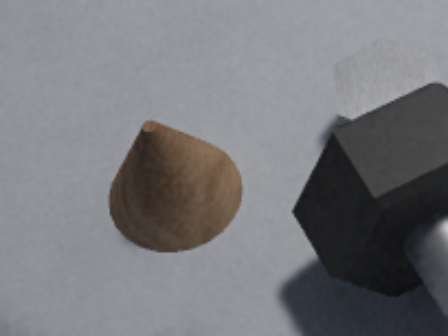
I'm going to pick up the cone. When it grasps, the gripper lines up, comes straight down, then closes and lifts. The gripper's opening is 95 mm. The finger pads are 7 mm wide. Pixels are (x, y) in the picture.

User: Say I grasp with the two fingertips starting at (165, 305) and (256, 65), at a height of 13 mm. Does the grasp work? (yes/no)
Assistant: no
